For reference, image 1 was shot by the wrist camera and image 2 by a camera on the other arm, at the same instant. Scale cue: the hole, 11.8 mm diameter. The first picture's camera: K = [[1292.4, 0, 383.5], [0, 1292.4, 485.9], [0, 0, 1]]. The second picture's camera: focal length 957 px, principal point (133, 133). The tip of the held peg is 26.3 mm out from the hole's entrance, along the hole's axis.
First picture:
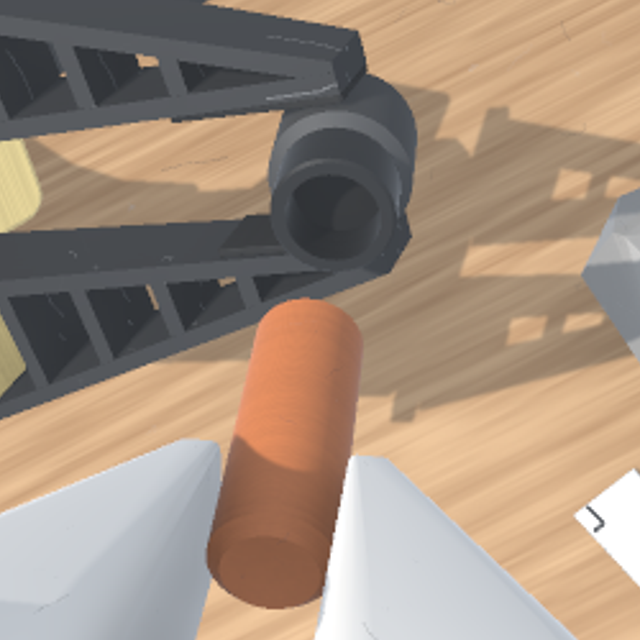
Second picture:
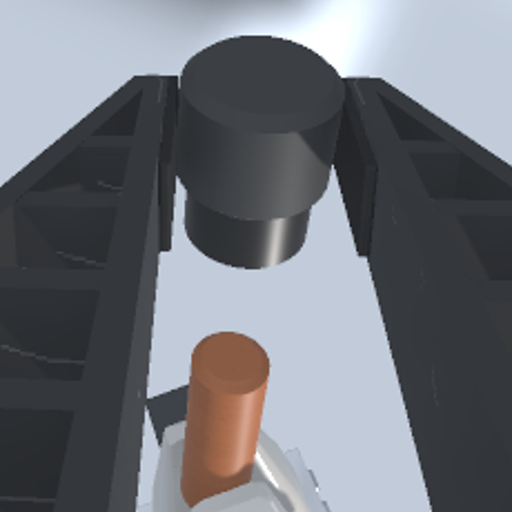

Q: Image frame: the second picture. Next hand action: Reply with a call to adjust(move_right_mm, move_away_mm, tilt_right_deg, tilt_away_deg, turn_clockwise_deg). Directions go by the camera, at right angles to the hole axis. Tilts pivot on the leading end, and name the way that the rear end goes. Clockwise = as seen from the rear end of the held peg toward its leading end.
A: adjust(-0.3, -0.3, 0, -1, 0)

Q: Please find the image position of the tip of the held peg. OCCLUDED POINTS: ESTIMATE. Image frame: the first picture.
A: (310, 337)

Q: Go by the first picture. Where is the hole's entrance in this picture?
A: (332, 218)

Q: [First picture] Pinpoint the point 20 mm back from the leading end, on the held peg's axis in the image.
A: (290, 456)

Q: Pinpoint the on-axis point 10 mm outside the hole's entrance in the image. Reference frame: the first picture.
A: (324, 261)

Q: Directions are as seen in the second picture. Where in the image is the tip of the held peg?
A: (231, 356)

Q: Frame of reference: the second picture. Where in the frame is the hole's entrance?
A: (244, 226)

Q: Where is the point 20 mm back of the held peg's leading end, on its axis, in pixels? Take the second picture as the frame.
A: (220, 436)

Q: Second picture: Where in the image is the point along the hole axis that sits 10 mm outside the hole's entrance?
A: (238, 280)

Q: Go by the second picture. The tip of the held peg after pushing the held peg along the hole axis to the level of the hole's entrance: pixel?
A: (247, 225)

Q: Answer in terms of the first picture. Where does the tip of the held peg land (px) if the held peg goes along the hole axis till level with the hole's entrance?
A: (334, 215)
